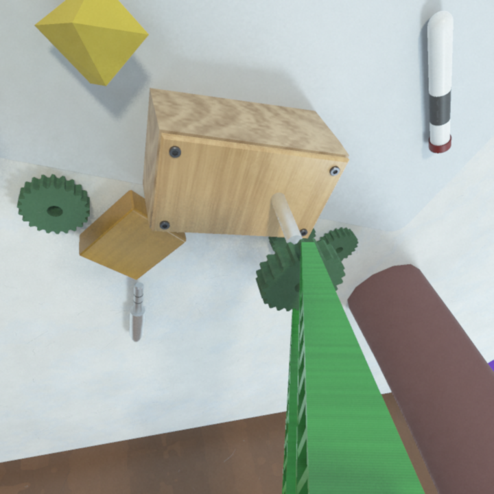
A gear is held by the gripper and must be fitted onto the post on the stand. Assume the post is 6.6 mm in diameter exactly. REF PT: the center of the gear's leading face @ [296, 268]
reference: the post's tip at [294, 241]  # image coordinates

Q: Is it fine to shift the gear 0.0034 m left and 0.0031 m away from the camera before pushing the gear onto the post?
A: Not yet. That move goes the wrong way. Move the gear 0.0034 m right and 0.0031 m away from the camera. Then slide it straight on.
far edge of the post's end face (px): [296, 245]
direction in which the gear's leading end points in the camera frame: [-0.23, -0.73, 0.65]
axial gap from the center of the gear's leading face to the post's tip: 0.0153 m
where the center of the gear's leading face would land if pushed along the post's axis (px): [285, 239]
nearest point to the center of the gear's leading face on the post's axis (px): [306, 269]
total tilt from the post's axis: 2°
